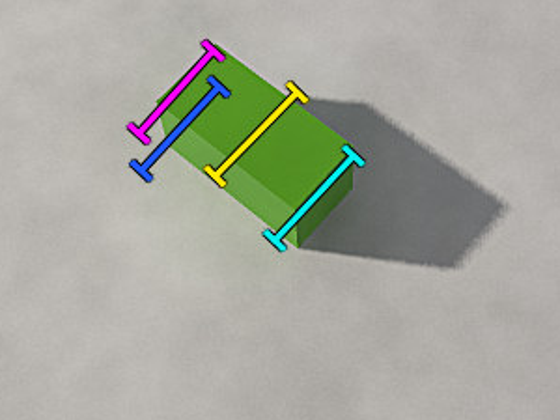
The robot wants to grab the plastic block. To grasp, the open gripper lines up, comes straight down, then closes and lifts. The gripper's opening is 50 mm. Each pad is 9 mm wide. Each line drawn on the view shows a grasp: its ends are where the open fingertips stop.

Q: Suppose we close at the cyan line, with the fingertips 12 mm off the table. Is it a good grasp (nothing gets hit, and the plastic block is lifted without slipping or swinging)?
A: Yes.
